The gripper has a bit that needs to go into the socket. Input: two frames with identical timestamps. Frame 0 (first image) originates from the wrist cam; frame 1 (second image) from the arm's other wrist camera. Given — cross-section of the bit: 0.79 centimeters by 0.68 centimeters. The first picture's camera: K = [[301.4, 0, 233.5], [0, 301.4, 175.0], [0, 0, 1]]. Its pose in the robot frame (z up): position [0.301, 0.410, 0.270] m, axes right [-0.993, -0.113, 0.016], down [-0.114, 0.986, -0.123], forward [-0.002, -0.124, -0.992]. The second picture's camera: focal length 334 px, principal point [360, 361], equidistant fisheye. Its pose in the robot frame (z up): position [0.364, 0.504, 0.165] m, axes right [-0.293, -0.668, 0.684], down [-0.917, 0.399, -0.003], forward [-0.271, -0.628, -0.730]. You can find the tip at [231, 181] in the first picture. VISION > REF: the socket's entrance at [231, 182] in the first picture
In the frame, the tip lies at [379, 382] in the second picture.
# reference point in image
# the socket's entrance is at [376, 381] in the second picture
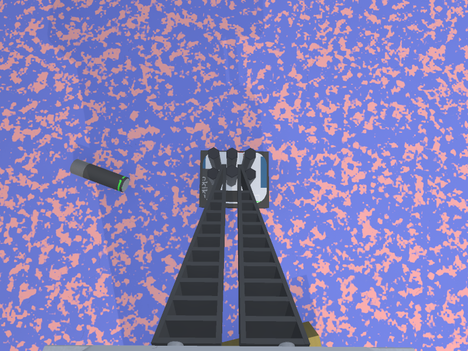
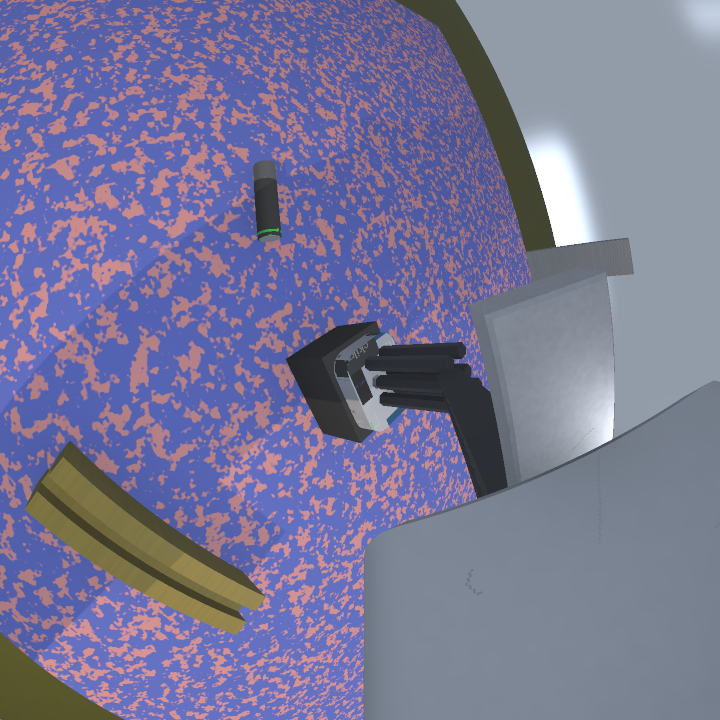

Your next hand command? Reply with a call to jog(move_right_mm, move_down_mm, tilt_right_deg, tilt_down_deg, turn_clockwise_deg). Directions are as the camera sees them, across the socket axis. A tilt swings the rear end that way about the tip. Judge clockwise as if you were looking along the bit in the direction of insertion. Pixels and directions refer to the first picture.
jog(-0.1, 0.0, 0, 0, 0)
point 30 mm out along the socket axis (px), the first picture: [231, 177]
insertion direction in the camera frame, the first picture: [-0.02, 0.12, 0.99]
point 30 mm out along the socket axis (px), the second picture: [420, 384]
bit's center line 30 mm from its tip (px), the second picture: [424, 384]
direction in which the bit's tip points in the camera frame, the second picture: [-0.68, 0.00, 0.73]
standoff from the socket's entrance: 2.0 mm
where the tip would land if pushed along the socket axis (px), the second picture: [377, 381]
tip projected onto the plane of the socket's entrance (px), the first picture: [231, 182]
